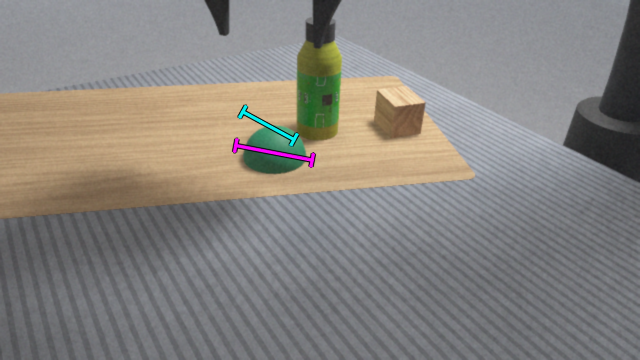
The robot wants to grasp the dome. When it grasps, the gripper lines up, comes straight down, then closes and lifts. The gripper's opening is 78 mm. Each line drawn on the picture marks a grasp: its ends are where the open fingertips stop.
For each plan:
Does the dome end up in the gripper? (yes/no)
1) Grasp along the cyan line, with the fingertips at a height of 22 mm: no
